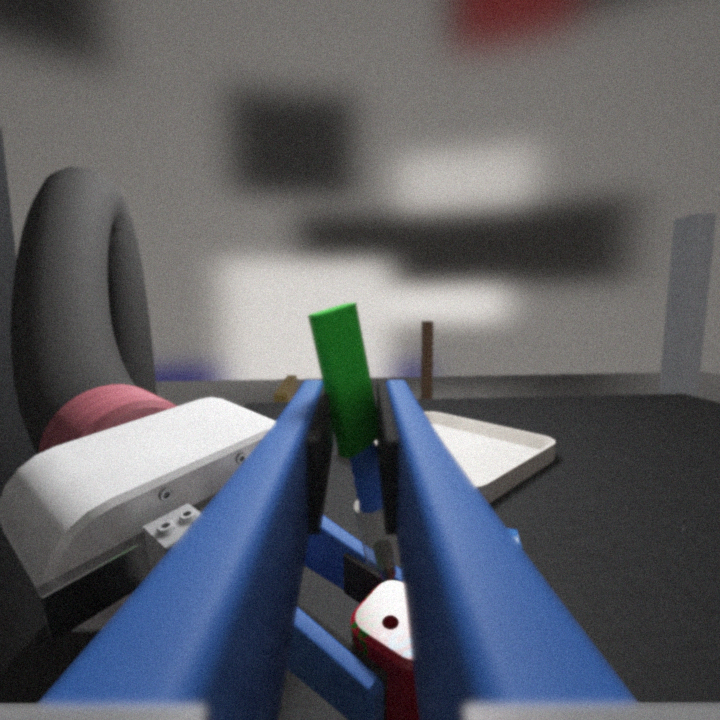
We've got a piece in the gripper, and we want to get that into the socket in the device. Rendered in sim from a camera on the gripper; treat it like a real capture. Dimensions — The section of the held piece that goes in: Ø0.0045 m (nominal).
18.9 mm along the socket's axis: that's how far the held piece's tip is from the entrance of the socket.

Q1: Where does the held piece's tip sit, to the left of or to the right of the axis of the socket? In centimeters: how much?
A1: 0.01 cm right
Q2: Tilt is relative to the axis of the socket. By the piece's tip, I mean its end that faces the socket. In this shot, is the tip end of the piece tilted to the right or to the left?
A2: It's tilted to the right.
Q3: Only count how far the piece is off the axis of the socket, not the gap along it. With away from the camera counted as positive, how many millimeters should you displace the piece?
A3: 3.8 mm
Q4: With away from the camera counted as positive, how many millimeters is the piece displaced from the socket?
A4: -3.8 mm
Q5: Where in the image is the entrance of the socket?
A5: (390, 622)
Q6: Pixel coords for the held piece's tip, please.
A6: (387, 573)
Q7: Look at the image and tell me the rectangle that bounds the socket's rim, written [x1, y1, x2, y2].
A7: [381, 614, 399, 630]
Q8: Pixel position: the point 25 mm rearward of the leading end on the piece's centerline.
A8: (369, 485)
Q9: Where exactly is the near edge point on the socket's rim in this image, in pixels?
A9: (391, 630)
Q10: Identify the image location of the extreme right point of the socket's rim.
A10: (399, 621)
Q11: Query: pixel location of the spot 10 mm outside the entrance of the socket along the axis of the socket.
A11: (388, 591)
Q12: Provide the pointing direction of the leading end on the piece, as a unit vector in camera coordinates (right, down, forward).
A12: [0.19, 0.95, 0.24]
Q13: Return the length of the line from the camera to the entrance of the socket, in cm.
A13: 13.0 cm
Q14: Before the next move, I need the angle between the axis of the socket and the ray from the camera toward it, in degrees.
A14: 43
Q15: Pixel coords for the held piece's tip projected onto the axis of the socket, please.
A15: (386, 562)
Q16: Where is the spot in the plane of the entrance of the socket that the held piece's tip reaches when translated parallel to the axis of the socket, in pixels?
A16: (391, 634)
